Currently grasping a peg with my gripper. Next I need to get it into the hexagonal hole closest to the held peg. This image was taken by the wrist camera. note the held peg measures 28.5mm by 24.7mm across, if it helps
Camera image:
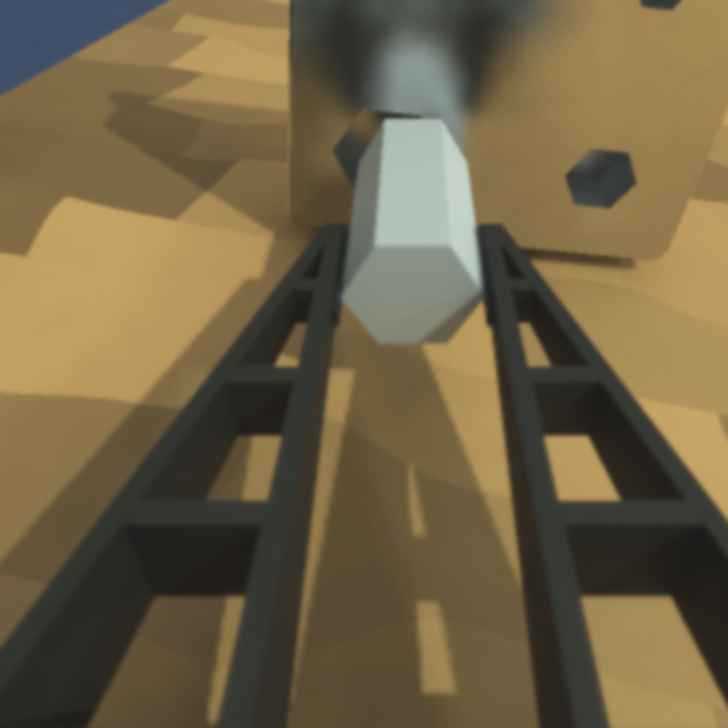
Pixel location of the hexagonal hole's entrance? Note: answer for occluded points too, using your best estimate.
(386, 156)
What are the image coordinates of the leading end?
(412, 162)
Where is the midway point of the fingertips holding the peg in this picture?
(412, 232)
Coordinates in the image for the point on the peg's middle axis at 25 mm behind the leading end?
(412, 213)
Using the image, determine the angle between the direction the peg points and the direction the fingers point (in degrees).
0°
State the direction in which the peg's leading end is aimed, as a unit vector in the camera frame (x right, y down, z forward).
[0.00, -0.58, 0.81]
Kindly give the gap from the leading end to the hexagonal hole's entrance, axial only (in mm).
1.2 mm
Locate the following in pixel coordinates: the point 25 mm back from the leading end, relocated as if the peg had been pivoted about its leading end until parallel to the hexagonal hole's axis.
(412, 213)
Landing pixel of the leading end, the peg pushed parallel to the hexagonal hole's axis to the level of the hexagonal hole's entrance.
(412, 160)
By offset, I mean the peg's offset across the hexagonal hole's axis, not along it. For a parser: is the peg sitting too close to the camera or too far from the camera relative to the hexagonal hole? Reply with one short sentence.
It is too far from the camera.
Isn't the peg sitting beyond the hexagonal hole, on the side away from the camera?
Yes
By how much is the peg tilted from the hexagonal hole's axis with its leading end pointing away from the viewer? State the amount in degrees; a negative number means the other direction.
0
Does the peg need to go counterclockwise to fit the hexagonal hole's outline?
No
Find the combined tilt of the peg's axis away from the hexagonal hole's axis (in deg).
0°
